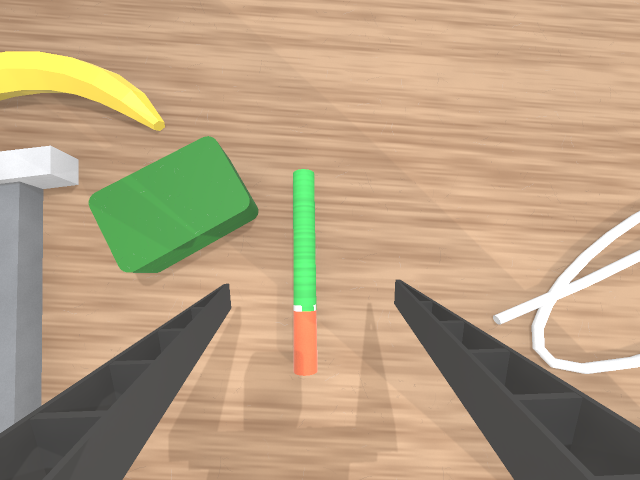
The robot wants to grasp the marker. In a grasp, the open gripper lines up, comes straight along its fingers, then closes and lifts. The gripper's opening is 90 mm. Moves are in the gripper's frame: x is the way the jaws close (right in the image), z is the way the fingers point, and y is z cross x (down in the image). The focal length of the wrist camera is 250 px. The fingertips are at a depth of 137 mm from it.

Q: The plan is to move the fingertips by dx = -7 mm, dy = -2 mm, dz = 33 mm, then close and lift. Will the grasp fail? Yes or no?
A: Yes
